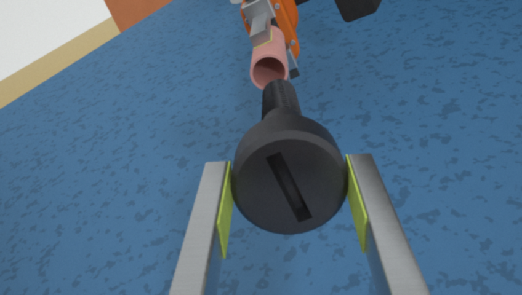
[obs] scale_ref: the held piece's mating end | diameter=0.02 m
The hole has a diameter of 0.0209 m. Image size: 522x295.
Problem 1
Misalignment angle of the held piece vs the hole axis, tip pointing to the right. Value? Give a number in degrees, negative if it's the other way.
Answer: -1
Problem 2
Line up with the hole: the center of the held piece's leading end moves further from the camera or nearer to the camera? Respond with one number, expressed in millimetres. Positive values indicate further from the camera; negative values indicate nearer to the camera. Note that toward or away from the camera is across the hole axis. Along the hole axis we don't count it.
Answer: -3.8
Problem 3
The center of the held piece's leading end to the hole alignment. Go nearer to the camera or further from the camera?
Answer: nearer
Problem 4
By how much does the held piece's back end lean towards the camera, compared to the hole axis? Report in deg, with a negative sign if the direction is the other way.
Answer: 7
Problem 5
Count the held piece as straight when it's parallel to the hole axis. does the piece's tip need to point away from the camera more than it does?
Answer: no
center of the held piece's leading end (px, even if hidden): (279, 94)
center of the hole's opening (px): (268, 72)
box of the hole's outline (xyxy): [252, 56, 285, 88]
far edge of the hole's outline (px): (269, 88)
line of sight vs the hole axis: 19°
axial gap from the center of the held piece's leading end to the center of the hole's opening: 27.7 mm
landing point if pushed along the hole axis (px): (278, 78)
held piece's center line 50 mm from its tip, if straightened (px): (280, 135)
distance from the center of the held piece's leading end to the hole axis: 7.1 mm
